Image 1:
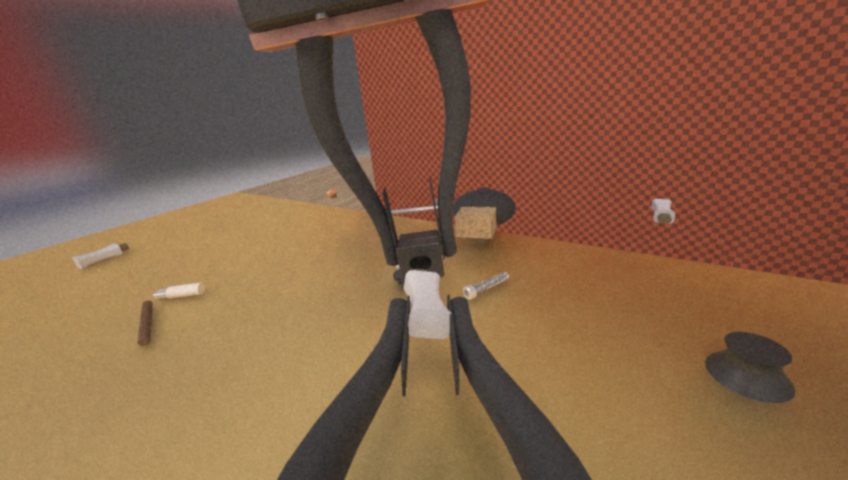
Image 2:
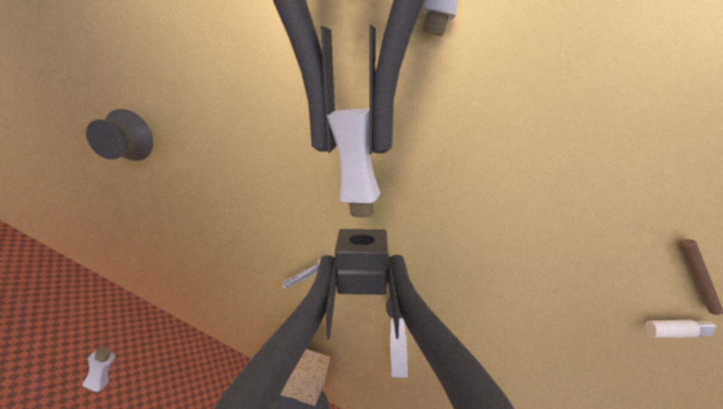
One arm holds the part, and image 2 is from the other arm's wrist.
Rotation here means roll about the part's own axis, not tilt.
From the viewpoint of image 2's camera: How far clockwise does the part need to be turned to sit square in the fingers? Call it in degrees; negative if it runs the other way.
-10

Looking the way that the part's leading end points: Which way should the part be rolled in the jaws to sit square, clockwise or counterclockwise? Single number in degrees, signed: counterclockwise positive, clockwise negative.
10
